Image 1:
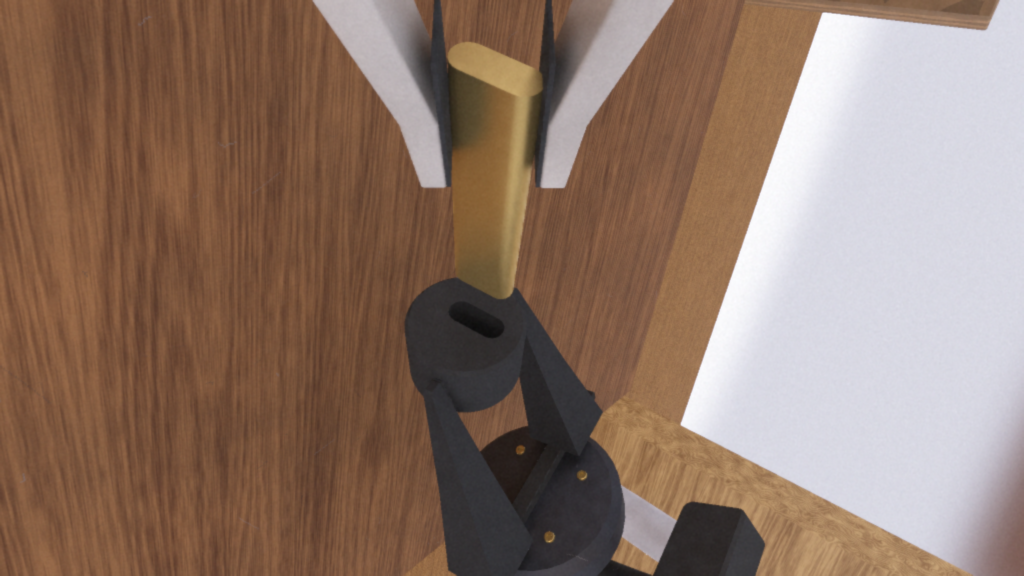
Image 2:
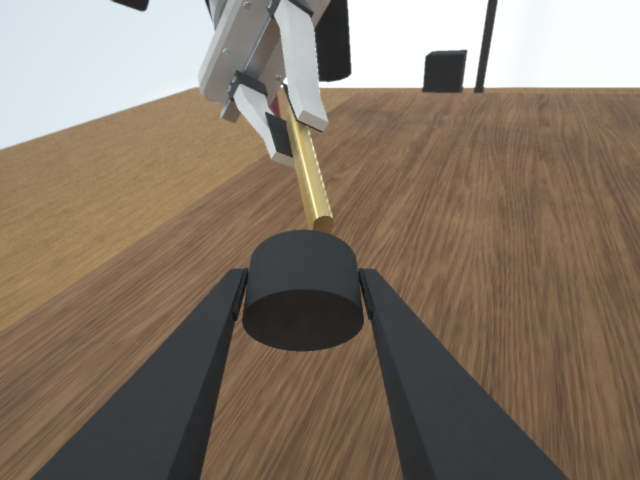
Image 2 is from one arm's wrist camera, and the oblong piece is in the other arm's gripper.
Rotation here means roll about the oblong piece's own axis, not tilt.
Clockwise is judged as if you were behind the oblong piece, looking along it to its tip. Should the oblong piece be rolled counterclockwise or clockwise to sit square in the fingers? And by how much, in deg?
30 degrees counterclockwise

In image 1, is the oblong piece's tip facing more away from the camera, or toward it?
away

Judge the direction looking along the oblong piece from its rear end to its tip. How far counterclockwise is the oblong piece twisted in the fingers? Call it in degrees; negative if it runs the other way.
-30

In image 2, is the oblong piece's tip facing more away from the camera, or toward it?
toward
